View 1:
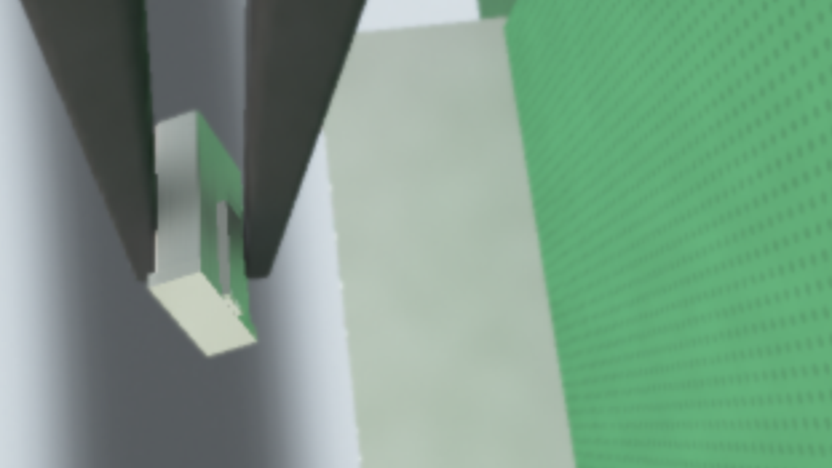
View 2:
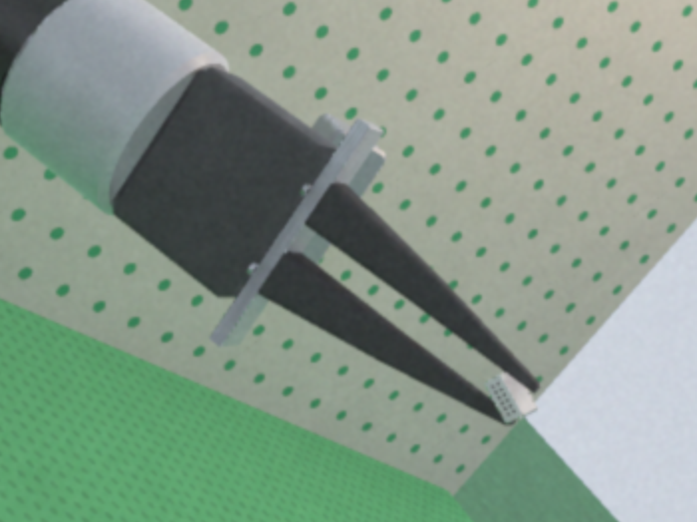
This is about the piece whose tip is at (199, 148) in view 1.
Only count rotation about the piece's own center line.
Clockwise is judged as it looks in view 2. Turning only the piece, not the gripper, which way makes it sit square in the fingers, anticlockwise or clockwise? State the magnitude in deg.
anticlockwise, 25 degrees
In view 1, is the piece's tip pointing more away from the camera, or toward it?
away
